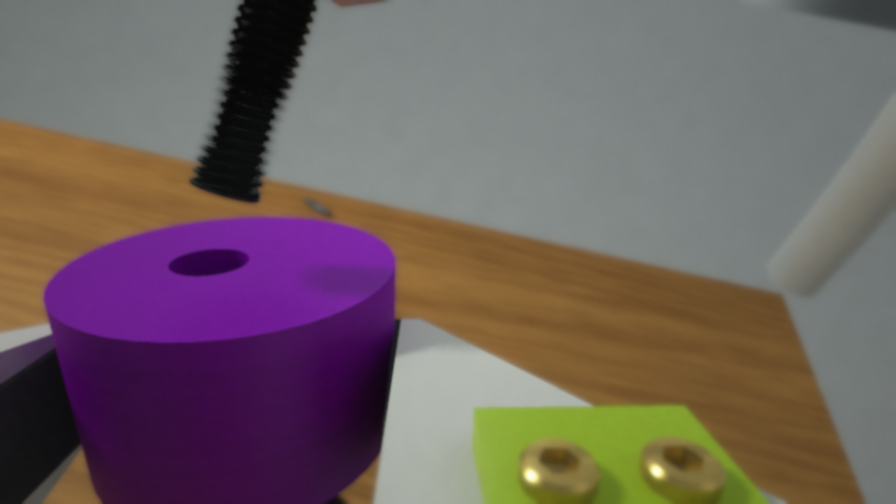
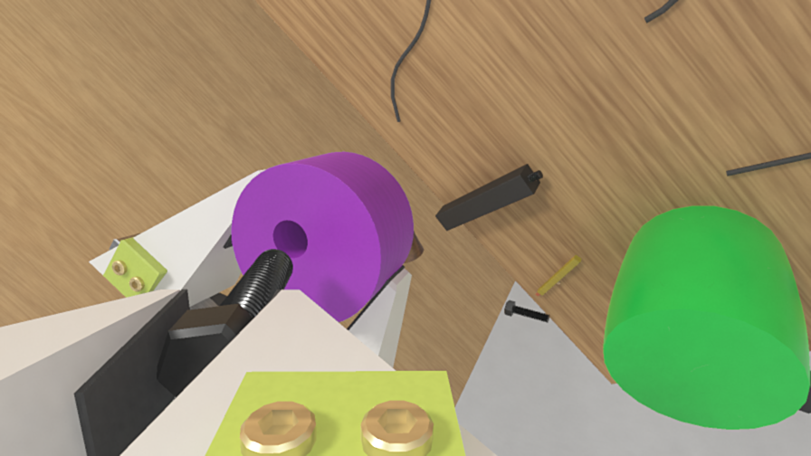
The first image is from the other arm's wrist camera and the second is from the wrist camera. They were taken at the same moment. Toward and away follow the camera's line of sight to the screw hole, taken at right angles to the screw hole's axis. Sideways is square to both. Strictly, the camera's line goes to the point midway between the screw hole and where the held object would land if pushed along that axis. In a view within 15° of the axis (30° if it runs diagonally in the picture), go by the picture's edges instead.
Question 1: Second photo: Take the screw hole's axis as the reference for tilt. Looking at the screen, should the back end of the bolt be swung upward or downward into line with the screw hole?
upward
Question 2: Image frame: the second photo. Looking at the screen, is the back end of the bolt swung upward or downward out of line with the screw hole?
downward
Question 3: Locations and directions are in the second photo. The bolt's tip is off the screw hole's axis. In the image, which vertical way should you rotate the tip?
Down
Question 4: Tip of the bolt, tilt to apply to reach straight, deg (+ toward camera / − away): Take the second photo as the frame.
18°
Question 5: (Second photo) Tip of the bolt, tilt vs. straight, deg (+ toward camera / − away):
-18°
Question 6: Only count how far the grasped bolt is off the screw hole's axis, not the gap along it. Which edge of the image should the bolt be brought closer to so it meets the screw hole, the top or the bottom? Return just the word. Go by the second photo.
top
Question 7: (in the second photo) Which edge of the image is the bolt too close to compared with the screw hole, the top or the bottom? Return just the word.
bottom
